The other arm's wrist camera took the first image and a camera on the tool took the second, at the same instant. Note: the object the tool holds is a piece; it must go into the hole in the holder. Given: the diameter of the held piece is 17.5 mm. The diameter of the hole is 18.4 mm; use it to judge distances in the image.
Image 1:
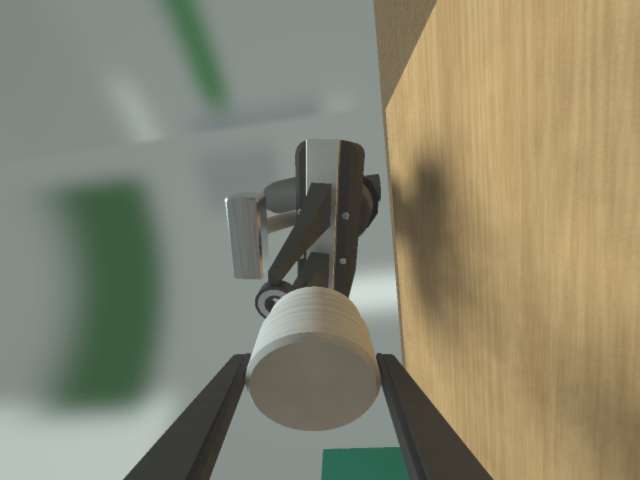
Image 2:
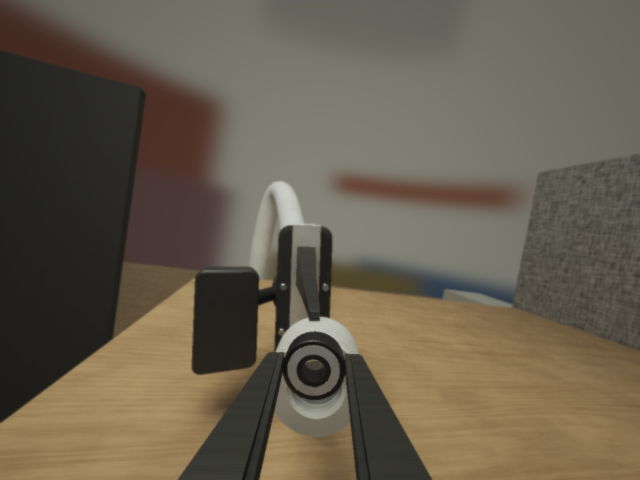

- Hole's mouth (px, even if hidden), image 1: x=315, y=326
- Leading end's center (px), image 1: x=276, y=305
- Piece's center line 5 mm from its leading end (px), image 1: x=279, y=297
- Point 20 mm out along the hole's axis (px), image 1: x=316, y=294
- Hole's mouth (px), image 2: x=316, y=389
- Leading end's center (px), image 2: x=314, y=359
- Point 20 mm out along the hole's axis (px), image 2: x=313, y=435
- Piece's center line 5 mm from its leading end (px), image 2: x=313, y=369
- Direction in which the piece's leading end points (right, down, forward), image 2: [0.04, -0.08, 1.00]
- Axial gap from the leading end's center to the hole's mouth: 11.5 mm
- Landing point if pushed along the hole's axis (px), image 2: x=316, y=343
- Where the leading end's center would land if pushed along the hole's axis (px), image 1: x=270, y=325

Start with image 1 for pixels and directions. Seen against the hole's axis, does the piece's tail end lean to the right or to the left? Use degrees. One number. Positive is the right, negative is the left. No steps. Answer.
5

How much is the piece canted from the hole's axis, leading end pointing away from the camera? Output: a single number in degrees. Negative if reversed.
2
